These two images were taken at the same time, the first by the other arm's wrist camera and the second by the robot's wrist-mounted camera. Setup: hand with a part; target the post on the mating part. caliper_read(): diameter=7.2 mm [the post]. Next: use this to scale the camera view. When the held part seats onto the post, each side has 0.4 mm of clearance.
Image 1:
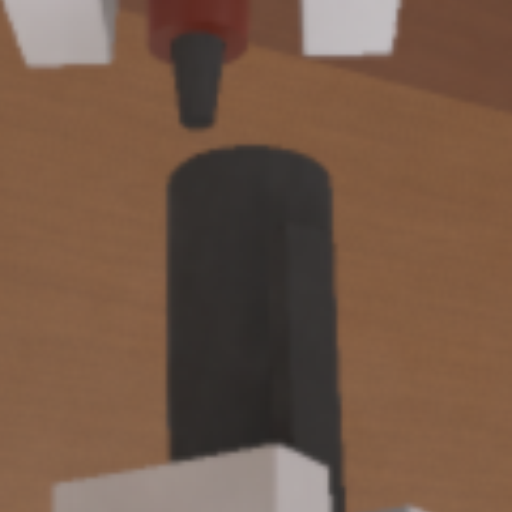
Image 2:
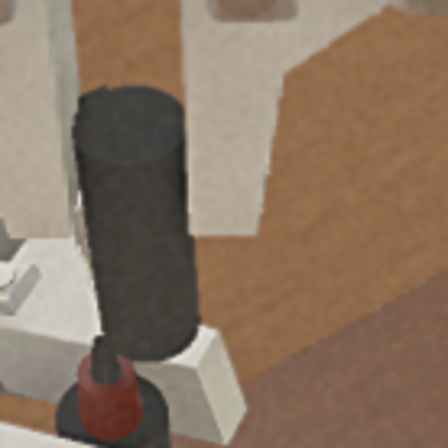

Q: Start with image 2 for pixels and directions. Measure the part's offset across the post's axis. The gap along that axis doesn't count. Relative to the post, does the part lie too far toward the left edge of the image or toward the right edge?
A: It lies too far toward the right edge.
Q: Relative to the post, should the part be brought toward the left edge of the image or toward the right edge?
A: It should be brought toward the left edge.
